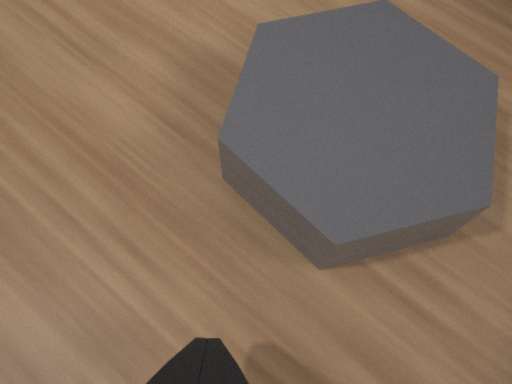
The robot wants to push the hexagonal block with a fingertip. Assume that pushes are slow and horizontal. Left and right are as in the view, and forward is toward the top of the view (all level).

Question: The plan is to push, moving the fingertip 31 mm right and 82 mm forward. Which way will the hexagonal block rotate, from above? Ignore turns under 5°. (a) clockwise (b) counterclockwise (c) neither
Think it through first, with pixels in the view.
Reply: The push goes from [208, 347] to [316, 79].
In the view, it goes mostly up.
The center of mass is at [353, 130]. Projected to the push's height, it's at [359, 116].
The push's line passes left of the center of mass.
Pushing up, left of the center of mass, turns it clockwise.
Answer: a
